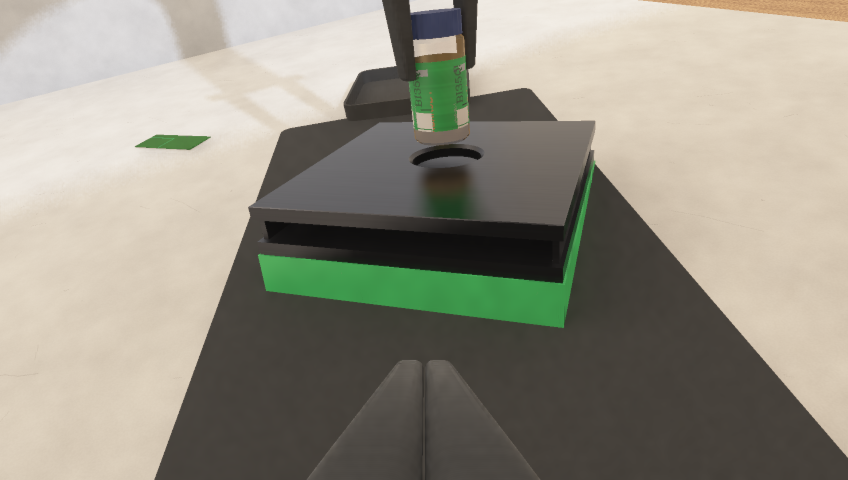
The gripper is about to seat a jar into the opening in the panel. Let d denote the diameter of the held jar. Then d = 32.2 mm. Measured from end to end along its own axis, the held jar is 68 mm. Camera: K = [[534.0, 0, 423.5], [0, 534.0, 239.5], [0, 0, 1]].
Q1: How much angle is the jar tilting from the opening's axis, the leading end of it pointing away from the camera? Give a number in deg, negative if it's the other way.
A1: 0

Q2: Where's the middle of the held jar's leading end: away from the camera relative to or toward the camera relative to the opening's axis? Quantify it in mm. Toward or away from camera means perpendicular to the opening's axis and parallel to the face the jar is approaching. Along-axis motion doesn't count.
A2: 0.6 mm away
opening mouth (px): (446, 155)
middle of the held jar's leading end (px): (442, 138)
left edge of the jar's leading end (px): (418, 140)
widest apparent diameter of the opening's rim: 69 px
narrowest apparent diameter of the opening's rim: 21 px
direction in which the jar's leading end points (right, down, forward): [0.10, 0.89, 0.44]
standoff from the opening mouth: 10.1 mm
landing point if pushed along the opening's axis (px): (444, 155)
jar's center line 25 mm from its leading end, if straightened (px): (438, 95)
